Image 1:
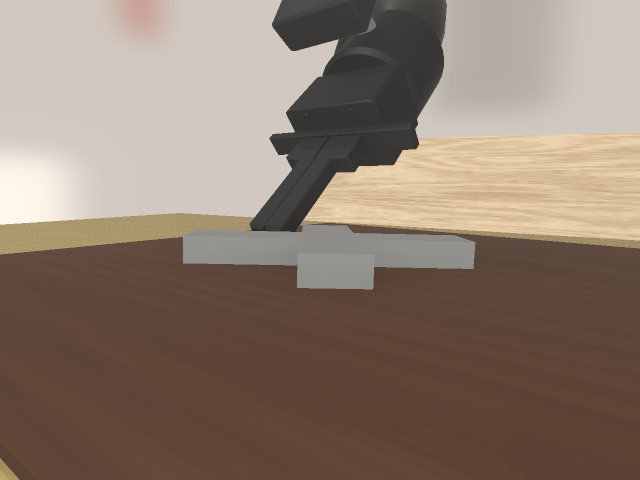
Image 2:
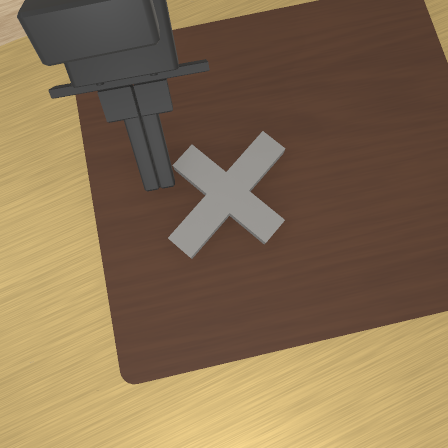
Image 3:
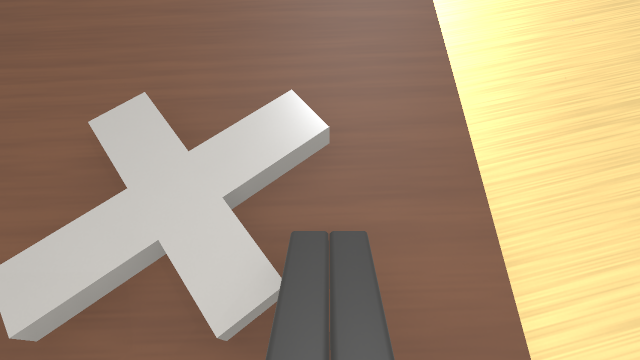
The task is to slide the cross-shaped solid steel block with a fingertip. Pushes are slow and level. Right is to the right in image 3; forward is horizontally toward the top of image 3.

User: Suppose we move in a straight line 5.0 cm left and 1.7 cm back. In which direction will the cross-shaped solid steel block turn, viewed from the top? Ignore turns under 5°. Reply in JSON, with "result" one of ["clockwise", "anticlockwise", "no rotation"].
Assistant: {"result": "clockwise"}

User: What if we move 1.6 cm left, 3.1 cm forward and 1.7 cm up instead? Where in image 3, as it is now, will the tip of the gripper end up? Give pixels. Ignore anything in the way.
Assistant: [277, 135]

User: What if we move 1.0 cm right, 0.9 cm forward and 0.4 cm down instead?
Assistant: [358, 220]

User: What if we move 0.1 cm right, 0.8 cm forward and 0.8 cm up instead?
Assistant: [331, 210]
